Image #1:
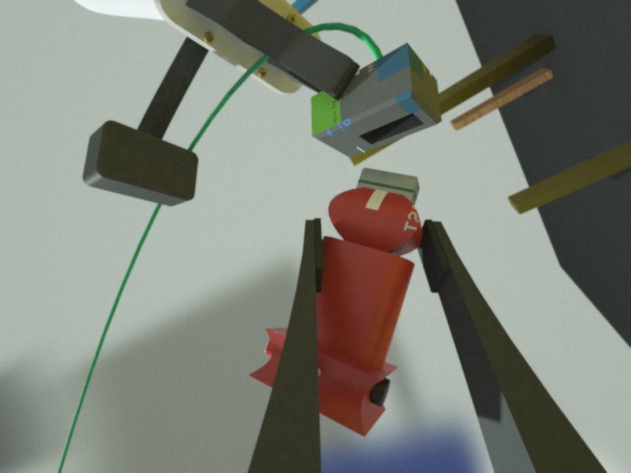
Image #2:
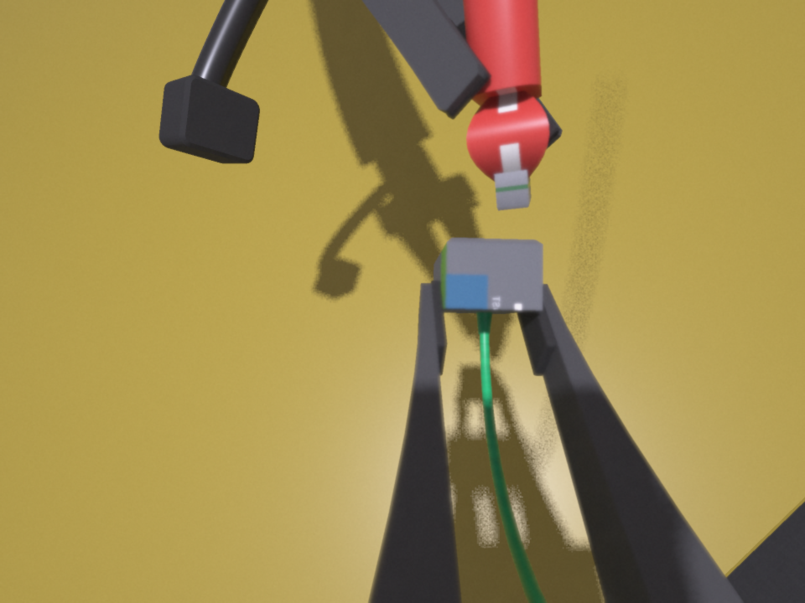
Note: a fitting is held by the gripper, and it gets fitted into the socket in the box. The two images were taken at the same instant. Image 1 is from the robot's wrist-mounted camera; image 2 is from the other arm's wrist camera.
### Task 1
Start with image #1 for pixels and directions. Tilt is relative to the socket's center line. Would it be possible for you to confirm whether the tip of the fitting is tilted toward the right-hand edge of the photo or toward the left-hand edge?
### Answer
It is tilted toward the right-hand edge.
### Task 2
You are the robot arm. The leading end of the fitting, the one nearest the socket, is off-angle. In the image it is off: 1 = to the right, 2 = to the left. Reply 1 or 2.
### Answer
1
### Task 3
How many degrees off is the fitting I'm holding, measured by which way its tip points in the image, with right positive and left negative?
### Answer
21°
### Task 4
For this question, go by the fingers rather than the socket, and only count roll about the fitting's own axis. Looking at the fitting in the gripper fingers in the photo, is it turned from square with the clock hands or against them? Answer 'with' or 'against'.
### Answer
against
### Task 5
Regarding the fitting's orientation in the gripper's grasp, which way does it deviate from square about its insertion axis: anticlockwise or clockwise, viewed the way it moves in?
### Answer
Anticlockwise
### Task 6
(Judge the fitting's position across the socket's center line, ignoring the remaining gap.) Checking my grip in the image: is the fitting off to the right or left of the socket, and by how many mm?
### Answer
Left, 1 mm
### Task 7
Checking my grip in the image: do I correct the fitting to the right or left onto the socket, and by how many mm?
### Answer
Right, 1 mm
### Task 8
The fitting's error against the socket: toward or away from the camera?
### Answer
Away
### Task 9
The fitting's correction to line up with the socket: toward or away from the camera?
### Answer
Toward
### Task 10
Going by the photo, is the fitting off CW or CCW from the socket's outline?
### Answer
It's off 19° CW.
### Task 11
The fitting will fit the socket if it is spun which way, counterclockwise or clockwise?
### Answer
counterclockwise
